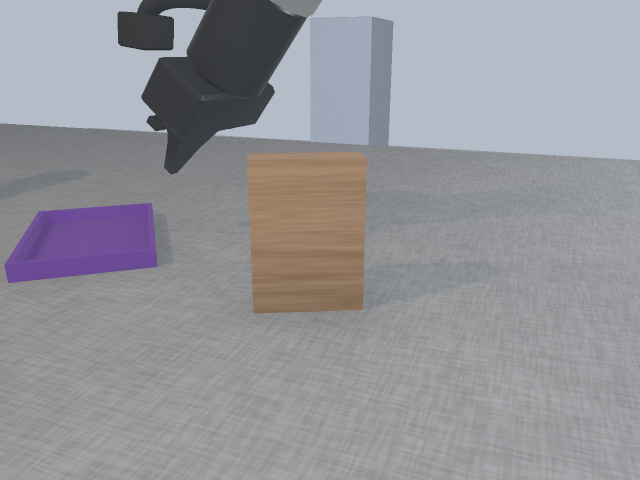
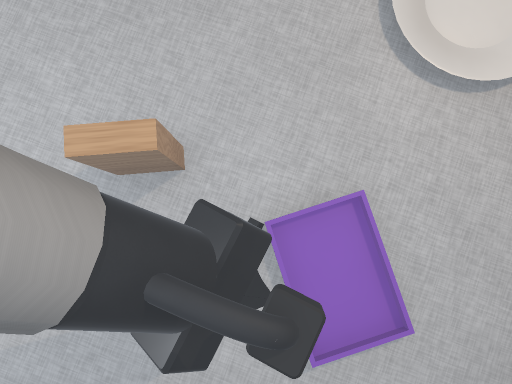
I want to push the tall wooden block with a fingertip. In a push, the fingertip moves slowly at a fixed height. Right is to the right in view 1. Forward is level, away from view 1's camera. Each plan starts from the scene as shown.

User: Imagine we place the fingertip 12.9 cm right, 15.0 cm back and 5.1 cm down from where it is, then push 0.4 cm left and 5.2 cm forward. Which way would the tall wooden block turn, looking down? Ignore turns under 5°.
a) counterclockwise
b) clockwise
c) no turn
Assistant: a

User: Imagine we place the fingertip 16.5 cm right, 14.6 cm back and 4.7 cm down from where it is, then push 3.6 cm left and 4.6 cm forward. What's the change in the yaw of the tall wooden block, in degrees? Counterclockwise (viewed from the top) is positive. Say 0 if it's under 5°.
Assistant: 35
